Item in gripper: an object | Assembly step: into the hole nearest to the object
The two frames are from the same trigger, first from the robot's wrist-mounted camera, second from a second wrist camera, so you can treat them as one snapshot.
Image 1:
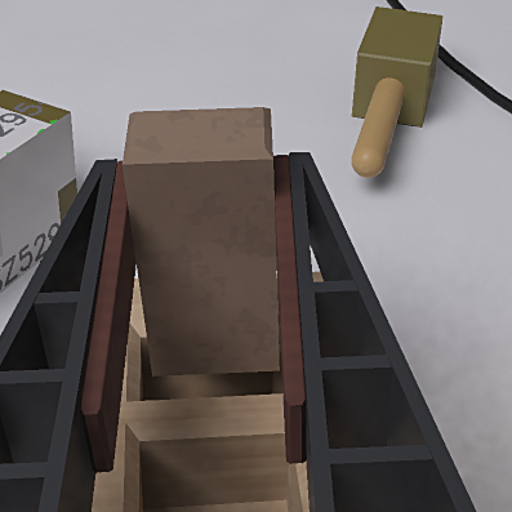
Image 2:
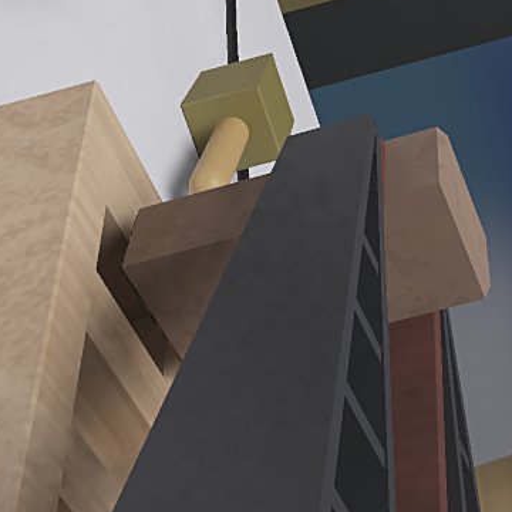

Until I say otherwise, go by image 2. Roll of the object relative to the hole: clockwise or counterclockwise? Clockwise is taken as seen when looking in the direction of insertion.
clockwise

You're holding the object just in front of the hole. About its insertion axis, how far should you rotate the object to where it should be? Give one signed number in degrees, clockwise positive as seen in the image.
-4°

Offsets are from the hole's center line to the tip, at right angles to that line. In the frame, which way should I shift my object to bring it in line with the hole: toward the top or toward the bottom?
top

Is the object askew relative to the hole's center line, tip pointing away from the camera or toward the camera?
away
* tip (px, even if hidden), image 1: [217, 349]
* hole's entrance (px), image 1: [210, 355]
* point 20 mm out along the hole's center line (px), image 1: [211, 243]
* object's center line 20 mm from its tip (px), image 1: [208, 244]
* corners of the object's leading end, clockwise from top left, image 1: [163, 330], [271, 325], [272, 370], [160, 375]
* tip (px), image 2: [157, 293]
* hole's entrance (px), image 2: [146, 290]
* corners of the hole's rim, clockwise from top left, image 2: [116, 193], [182, 307], [176, 385], [104, 269]
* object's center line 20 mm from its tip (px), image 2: [316, 251]
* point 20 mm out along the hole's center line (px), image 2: [310, 247]
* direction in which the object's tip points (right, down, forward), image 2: [-0.96, 0.25, 0.14]
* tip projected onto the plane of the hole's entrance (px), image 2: [149, 295]
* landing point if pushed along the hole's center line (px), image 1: [217, 355]
